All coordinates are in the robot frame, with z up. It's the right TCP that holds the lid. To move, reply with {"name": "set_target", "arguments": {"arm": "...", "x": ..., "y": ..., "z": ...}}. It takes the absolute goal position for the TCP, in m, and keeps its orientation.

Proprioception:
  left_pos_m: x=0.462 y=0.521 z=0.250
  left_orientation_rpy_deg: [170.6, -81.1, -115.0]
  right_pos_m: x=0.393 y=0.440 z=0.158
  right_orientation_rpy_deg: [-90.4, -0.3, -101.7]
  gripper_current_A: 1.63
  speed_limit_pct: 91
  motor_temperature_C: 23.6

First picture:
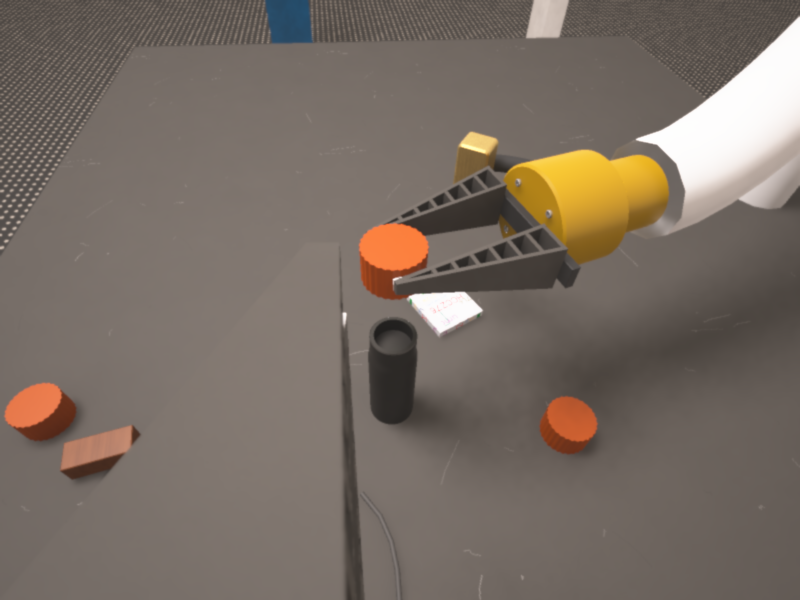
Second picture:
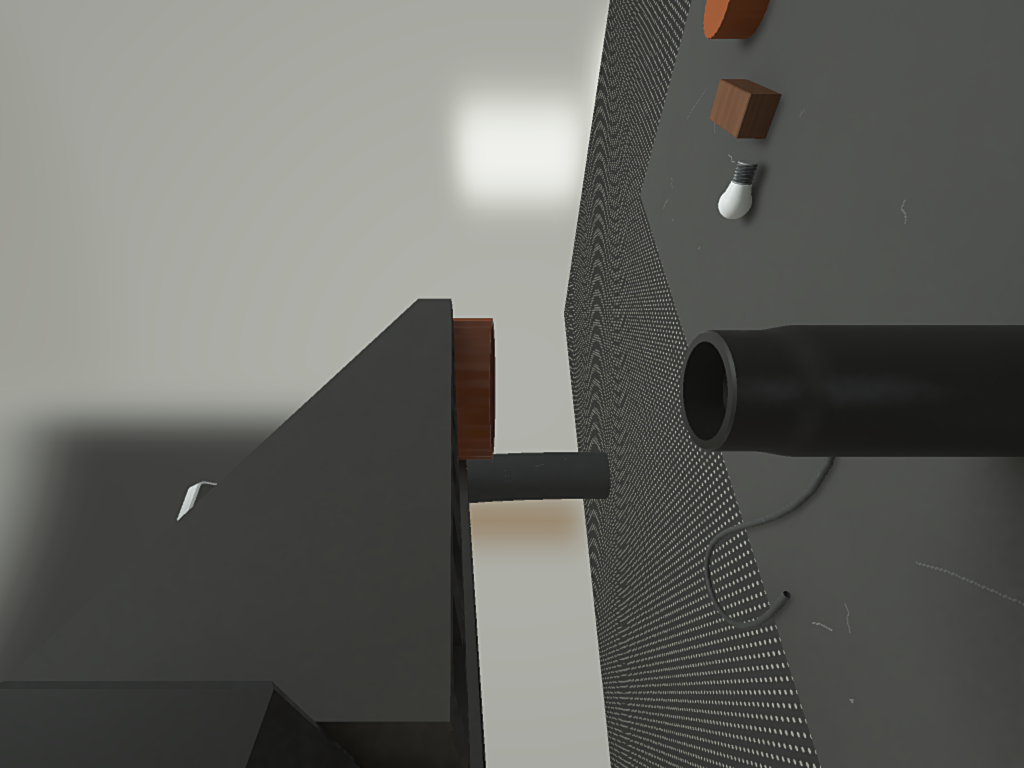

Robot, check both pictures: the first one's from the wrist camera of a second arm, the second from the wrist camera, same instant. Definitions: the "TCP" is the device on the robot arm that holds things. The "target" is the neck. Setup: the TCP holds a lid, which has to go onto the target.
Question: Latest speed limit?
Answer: 91%
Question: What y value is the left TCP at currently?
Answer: 0.521 m
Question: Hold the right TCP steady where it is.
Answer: {"name": "set_target", "arguments": {"arm": "right", "x": 0.393, "y": 0.440, "z": 0.158}}
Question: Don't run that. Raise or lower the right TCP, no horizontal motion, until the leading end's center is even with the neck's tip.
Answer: {"name": "set_target", "arguments": {"arm": "right", "x": 0.393, "y": 0.440, "z": 0.098}}
